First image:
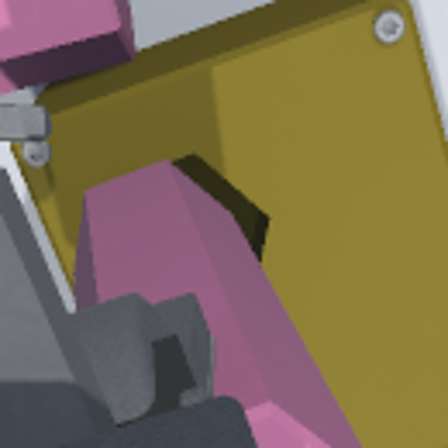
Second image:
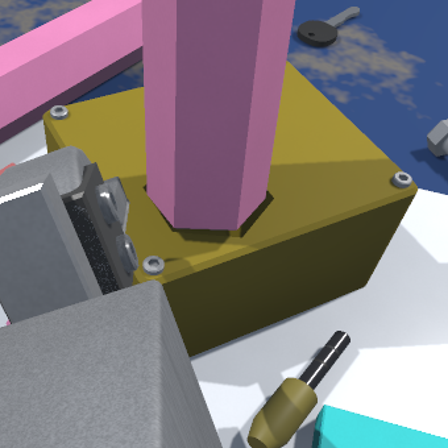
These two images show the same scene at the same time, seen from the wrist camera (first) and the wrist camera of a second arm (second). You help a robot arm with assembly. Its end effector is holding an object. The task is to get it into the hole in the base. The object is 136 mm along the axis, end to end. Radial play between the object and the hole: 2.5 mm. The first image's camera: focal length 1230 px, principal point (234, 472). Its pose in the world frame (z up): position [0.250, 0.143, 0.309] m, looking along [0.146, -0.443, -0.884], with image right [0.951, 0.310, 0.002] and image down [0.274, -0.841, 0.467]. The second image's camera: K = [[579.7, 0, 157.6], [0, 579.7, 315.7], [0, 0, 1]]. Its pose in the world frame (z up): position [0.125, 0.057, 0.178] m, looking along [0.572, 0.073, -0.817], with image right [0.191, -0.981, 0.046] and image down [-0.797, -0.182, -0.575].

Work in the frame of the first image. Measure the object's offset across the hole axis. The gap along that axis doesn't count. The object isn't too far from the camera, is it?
No, it isn't.
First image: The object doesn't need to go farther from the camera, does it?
Yes, it does.
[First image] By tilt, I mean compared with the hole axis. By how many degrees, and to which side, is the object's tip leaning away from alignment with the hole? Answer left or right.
7.2 degrees, left
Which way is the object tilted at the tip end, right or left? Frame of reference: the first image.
Left
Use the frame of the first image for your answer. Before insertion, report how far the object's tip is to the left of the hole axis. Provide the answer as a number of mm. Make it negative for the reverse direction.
5.8
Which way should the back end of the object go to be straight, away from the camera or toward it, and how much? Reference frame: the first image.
Away from the camera, 3.7 degrees.
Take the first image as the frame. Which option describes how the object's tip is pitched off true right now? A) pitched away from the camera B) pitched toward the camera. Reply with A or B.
A
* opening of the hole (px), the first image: (178, 248)
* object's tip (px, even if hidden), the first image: (151, 242)
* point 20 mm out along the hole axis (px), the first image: (174, 278)
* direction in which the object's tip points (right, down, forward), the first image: [-0.14, -0.43, 0.89]
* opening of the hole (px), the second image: (208, 192)
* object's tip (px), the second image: (205, 199)
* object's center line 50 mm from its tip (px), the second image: (215, 31)
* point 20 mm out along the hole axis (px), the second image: (216, 141)
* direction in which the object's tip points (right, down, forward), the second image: [0.01, 0.68, 0.74]
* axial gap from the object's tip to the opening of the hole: 2.5 mm
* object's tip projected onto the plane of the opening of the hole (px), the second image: (204, 205)
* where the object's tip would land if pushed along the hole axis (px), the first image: (152, 239)
